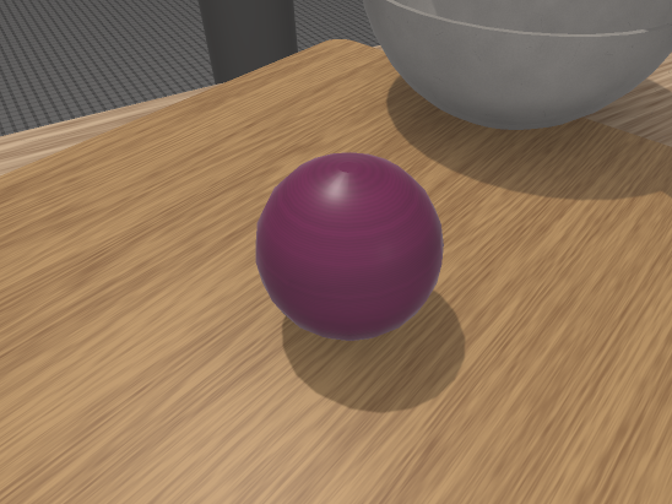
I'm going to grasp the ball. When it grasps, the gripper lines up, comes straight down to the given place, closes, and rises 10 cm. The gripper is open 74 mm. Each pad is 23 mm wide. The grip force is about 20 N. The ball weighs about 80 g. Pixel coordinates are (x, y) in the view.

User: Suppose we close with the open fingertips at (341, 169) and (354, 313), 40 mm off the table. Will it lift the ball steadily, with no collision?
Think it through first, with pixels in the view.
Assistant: Way in: clear.
The fingers overlap it by 24 mm from their tips.
Width at the pads: 60 mm
Once gripped, the pads press on it about 10° from head-on.
Weight: about 80 g
Center of mass: (350, 247), 2 mm horizontally from the middle of where it's gripped
The pads can hold that.
Answer: Yes
